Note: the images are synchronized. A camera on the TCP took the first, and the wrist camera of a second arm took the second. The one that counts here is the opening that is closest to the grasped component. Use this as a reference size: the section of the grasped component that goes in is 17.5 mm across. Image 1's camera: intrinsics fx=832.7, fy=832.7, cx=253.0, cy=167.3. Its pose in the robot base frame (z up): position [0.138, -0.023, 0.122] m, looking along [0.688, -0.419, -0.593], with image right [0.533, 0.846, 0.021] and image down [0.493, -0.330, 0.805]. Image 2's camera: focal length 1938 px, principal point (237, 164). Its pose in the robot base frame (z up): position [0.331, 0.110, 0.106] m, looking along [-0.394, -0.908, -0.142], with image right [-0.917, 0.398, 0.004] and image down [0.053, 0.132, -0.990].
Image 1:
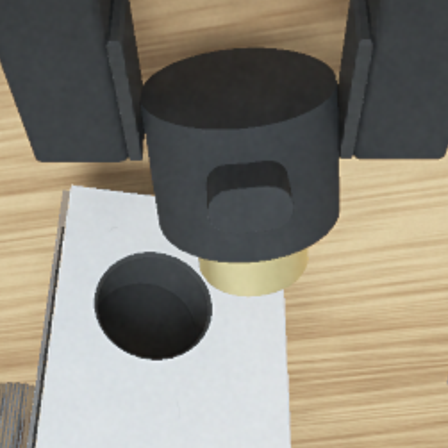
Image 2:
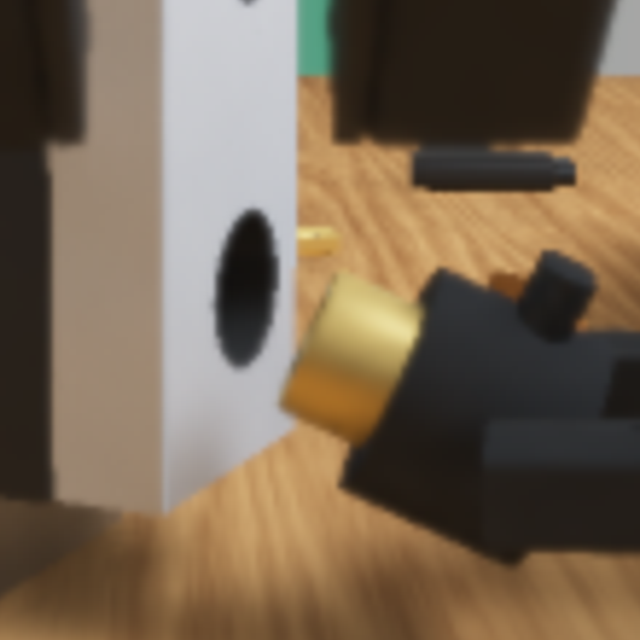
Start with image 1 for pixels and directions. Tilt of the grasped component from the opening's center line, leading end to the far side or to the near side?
near side
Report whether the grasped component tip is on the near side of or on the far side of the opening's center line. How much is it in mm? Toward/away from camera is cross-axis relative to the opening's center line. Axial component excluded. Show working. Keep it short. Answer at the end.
Image 1: leading end at (254, 264), opening at (154, 303)
Image 2: leading end at (306, 338), opening at (247, 289)
Let g be the gap along the axis, d the offset away from image 1's camera, and s the offset to the right in image 1
s ≈ 12.2 mm
In image 1 it looks 11.2 mm out along the axis: 0.47 g + 0.88 d - 0.08 s = 11.2
In image 2 it looks 7.2 mm out along the axis: 0.92 g - 0.05 d - 0.39 s = 7.2
Solving: g = 13.4 mm, d = 6.7 mm
So: 6.7 mm to the far side
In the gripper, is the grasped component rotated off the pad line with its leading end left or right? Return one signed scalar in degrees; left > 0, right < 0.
-4
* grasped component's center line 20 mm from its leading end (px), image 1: (244, 154)
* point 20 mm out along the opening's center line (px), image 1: (176, 243)
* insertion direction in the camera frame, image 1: [-0.26, 0.58, 0.77]
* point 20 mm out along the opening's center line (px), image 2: (401, 303)
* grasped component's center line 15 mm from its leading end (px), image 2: (426, 393)
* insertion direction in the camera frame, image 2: [-0.92, -0.06, 0.40]
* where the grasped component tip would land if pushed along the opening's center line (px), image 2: (200, 327)
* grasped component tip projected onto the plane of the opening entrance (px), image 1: (234, 301)
